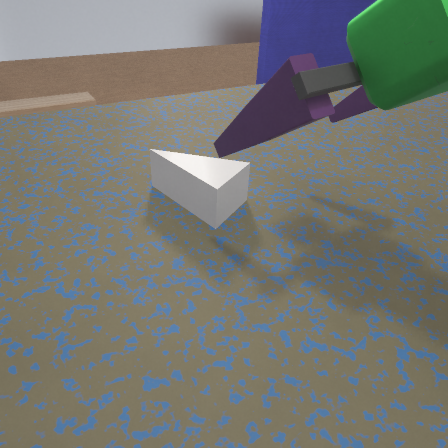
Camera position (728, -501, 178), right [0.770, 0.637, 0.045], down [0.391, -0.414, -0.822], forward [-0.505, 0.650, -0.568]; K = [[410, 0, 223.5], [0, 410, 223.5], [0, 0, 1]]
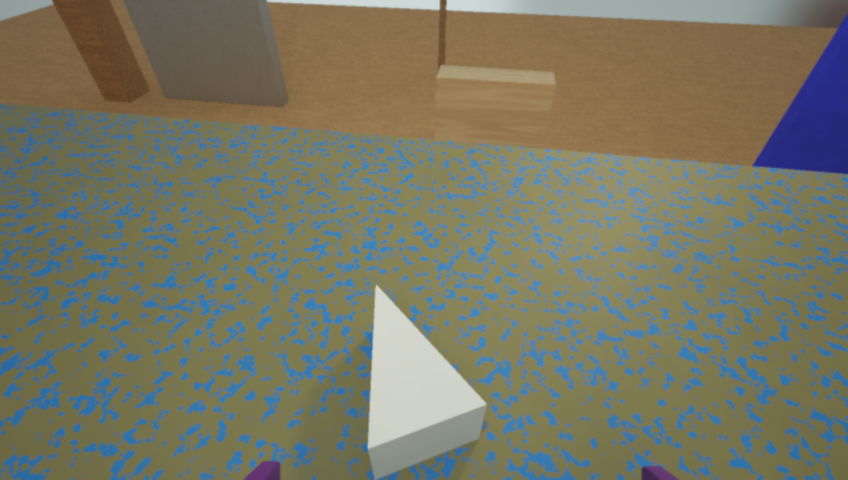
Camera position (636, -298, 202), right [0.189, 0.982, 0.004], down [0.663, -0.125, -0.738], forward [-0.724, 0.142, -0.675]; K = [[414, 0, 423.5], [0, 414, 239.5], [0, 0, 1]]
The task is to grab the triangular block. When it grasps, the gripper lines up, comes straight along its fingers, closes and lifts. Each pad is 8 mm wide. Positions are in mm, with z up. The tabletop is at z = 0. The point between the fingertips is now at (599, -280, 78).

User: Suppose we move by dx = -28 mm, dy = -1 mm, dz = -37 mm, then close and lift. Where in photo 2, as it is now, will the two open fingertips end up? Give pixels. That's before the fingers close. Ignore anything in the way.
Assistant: (304, 430) and (561, 433)

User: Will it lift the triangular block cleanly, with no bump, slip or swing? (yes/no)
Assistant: no
